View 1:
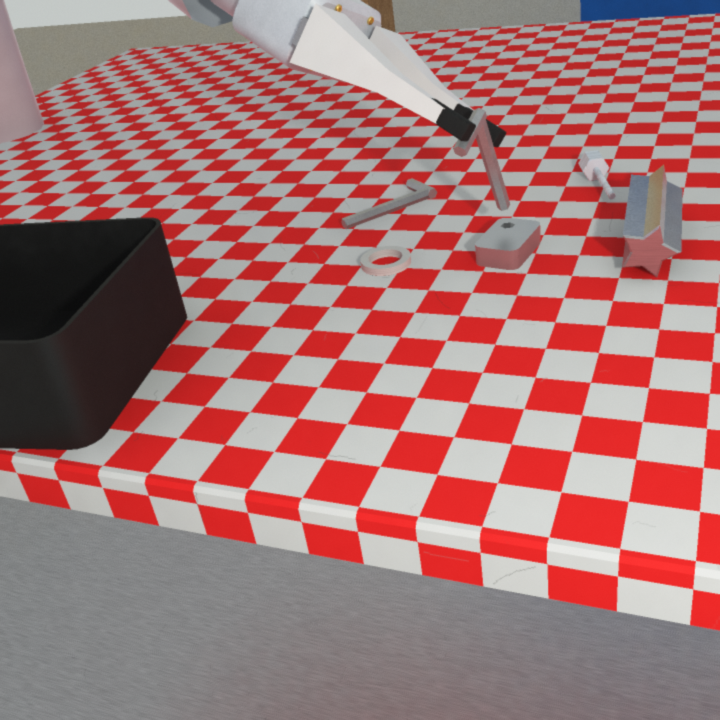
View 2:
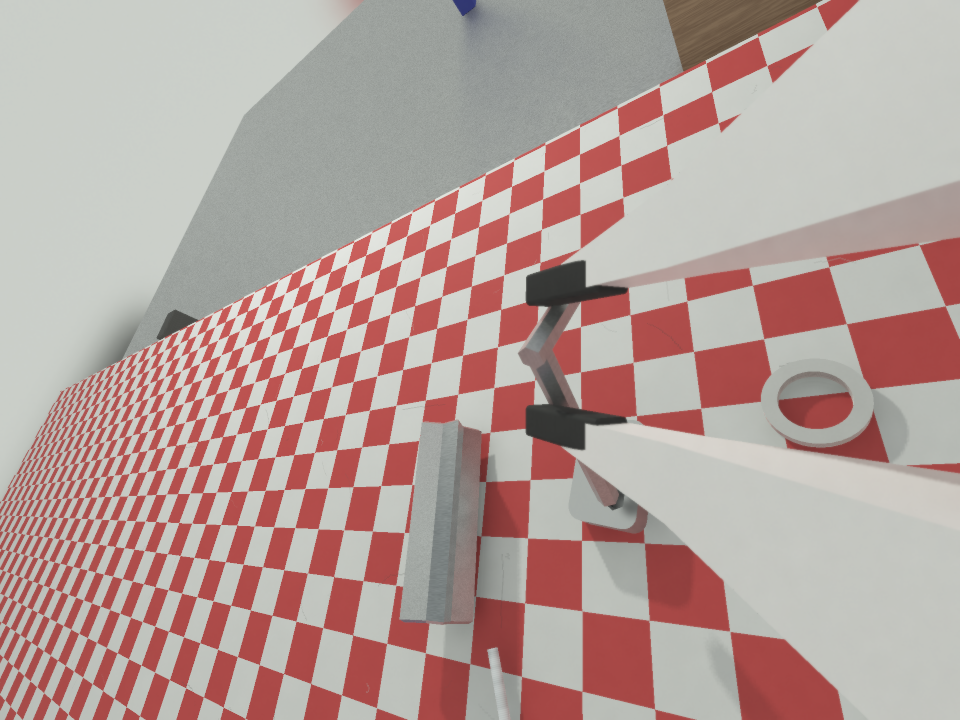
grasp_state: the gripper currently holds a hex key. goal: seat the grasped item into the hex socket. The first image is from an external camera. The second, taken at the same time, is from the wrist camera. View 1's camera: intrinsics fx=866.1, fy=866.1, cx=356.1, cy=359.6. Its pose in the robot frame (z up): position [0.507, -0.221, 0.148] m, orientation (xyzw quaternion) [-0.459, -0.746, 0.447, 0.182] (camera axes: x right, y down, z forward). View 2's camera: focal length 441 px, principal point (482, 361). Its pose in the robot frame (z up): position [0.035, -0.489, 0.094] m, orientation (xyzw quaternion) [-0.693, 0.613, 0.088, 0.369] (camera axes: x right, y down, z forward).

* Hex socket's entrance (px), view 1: (507, 225)
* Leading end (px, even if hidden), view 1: (504, 206)
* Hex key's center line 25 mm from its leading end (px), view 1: (495, 177)
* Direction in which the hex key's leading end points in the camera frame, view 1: [0.33, 0.54, 0.77]
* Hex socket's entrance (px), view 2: (614, 498)
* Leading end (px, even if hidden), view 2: (608, 498)
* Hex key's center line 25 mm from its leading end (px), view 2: (587, 453)
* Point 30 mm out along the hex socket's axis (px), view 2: (581, 482)
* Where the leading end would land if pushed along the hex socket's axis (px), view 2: (619, 503)
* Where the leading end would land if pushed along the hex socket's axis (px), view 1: (504, 224)

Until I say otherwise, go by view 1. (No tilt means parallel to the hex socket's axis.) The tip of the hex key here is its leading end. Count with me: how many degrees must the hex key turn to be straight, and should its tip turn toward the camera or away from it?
23.0 degrees, toward the camera.

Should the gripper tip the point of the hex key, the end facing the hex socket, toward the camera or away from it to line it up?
Toward the camera

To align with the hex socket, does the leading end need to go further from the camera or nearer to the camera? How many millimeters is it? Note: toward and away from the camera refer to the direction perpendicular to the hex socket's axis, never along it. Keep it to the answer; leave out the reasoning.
2.2 mm nearer

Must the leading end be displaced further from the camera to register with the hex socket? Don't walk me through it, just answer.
No

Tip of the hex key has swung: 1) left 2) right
2

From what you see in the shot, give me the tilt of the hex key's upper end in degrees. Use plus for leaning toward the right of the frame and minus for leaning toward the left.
-9.4°

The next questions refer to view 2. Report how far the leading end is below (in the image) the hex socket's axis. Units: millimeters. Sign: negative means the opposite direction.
0.6

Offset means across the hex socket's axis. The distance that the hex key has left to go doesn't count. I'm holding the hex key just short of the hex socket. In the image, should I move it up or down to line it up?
up

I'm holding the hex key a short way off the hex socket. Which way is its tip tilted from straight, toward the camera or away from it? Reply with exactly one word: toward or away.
toward
